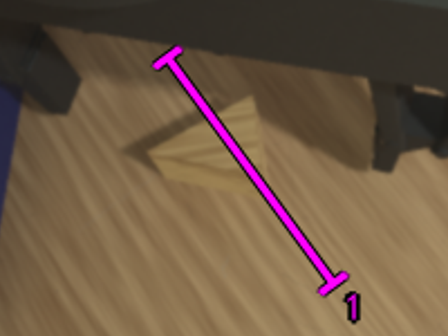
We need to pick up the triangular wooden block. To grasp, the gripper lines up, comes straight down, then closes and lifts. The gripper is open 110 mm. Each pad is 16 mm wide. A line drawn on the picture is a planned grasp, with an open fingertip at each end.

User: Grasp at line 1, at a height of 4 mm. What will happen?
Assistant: It's held firmly, and lifts cleanly.
